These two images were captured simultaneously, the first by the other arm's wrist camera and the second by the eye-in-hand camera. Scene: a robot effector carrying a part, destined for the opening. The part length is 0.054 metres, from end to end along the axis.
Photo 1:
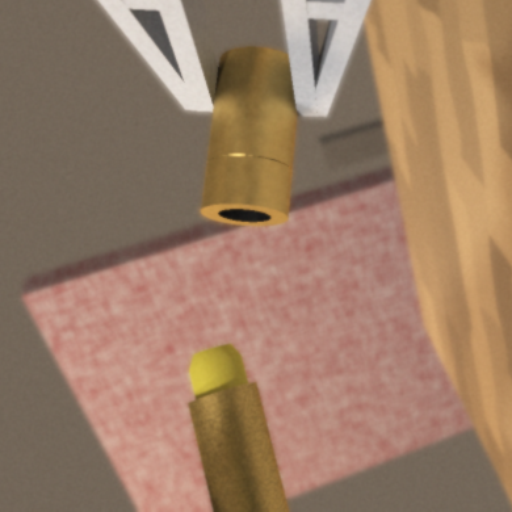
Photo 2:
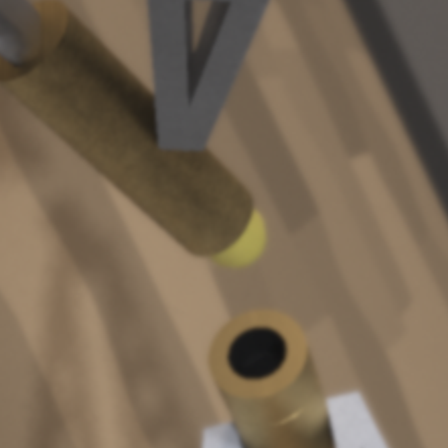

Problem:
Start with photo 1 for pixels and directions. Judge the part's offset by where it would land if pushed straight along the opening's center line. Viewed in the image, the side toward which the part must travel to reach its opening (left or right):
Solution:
Right
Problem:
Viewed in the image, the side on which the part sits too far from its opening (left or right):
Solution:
Left
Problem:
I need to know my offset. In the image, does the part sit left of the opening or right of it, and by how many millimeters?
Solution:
Left of it, 2.5 mm
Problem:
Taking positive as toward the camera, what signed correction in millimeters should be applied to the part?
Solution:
+2.7 mm
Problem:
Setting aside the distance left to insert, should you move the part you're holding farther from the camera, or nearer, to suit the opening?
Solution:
Nearer
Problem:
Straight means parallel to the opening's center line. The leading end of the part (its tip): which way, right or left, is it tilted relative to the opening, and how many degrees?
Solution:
Left, 20°
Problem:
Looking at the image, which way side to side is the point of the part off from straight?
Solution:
Left
